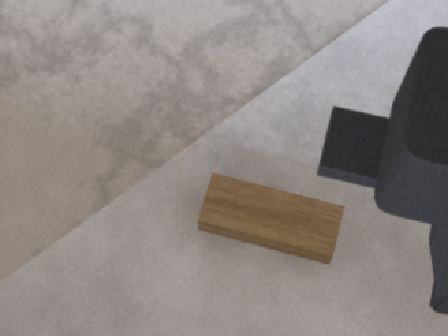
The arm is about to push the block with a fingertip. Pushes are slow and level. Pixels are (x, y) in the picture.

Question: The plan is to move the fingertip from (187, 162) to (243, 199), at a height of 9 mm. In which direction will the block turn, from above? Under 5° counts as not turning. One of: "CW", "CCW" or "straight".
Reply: straight
